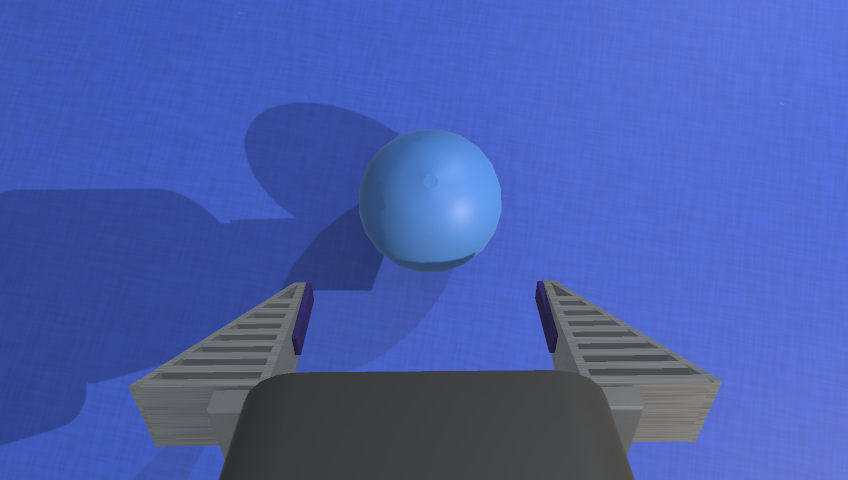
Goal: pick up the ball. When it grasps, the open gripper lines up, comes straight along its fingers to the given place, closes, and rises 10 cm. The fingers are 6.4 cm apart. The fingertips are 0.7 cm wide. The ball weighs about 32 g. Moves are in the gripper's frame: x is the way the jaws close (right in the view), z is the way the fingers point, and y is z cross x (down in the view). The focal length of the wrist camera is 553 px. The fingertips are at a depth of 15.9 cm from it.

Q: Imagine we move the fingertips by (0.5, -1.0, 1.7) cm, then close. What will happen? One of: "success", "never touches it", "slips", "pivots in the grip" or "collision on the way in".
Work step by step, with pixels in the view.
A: Open fingertips: (334, 229) and (546, 227)
Their height above the table: 3.6 cm
Way in: clear.
The fingers overlap it by 0.6 cm from their tips.
They meet a corner or a slope.
That's too steep for friction to hold.
Answer: slips
